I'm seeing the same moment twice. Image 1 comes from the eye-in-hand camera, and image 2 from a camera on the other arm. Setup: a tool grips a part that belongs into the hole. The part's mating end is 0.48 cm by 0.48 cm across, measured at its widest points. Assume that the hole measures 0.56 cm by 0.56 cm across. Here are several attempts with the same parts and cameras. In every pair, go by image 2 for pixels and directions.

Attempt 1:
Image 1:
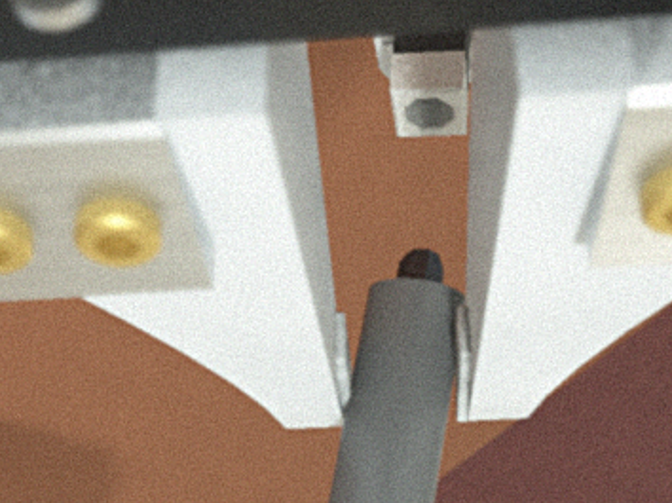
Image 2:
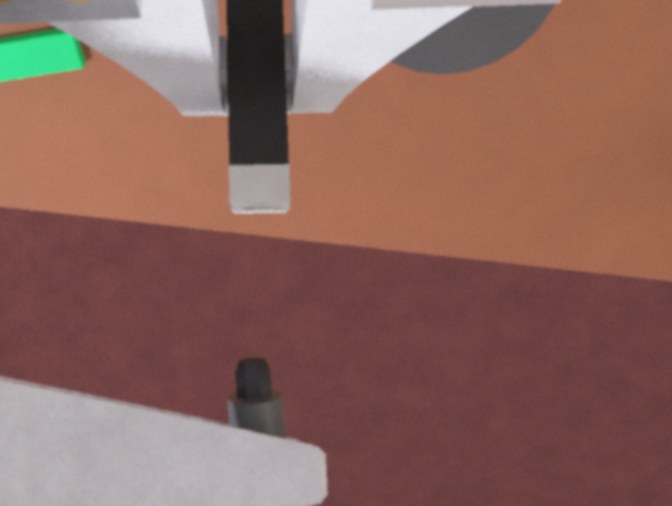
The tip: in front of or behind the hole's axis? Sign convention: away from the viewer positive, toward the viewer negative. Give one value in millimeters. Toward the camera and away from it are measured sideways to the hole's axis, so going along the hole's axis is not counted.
-0.6

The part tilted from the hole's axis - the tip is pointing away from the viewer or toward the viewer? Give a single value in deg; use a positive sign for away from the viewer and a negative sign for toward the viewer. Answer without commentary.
-6
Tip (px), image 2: [251, 359]
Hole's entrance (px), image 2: [260, 209]
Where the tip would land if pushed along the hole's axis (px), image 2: [248, 209]

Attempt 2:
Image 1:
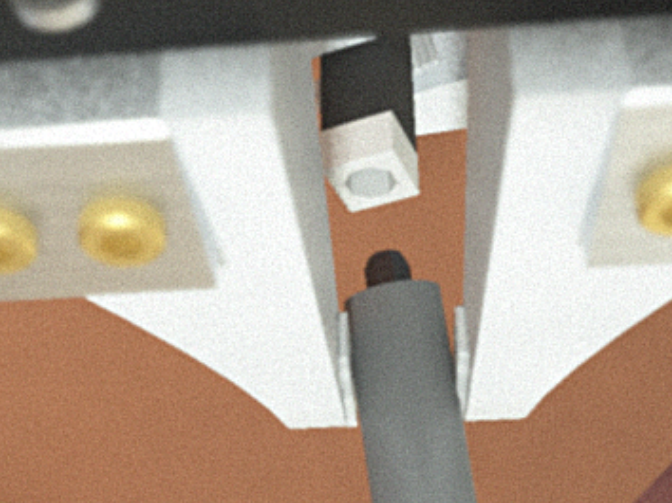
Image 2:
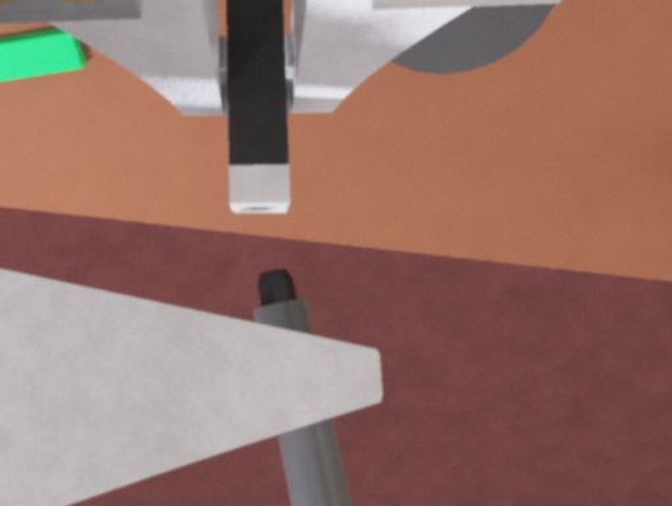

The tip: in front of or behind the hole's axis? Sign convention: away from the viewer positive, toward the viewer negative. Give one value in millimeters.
-0.8

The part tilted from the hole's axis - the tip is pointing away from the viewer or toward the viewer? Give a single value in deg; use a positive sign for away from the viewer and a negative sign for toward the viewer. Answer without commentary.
3
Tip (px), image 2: [272, 271]
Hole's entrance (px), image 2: [260, 209]
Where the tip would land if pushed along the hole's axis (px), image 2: [270, 208]

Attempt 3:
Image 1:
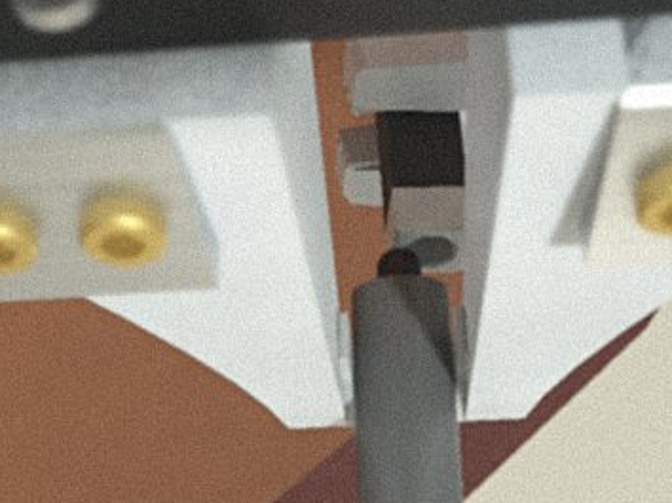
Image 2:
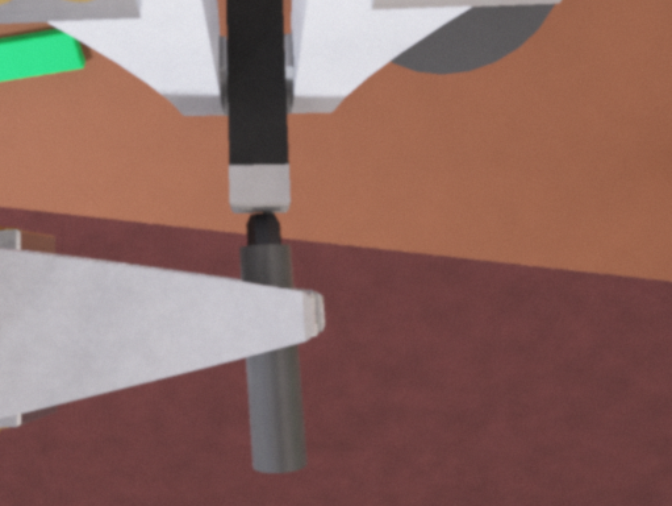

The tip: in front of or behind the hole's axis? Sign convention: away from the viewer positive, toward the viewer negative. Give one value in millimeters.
3.6

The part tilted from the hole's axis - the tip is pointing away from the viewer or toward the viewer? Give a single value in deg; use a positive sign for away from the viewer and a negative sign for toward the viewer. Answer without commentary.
-2
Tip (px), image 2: [262, 214]
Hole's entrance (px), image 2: [260, 209]
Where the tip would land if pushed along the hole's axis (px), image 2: [262, 212]

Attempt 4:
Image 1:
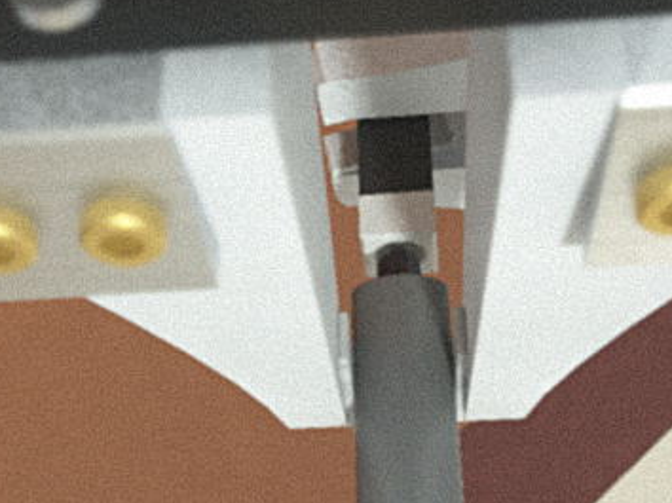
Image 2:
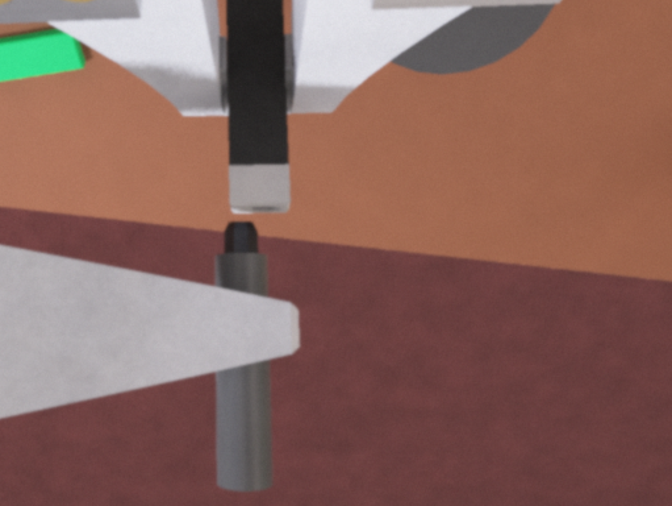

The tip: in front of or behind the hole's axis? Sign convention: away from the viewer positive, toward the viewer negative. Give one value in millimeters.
0.2

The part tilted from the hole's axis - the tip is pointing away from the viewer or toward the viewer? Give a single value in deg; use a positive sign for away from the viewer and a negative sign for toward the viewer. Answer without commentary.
0
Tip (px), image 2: [240, 222]
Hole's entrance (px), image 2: [260, 209]
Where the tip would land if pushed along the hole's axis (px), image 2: [240, 210]

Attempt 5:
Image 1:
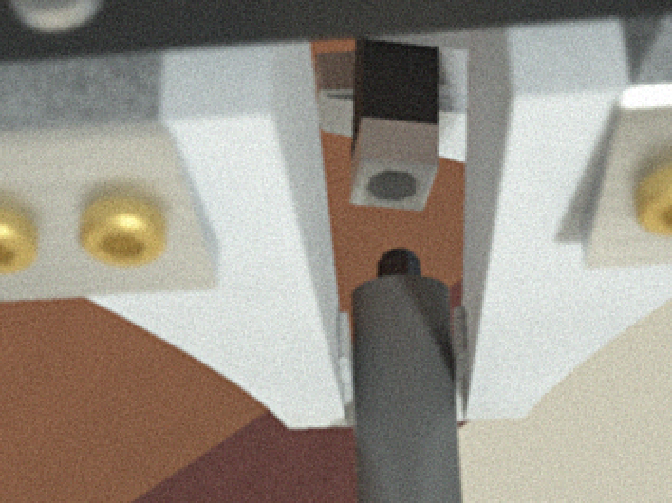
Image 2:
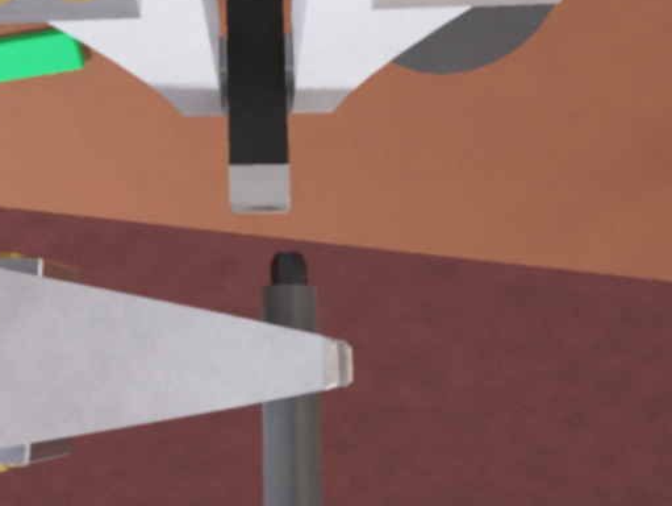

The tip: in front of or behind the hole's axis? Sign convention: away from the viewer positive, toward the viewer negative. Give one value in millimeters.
-1.3

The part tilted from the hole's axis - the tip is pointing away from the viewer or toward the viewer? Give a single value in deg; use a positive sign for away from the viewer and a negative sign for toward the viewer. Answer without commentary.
3
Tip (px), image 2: [288, 253]
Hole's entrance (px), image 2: [260, 209]
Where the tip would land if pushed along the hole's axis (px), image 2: [286, 207]
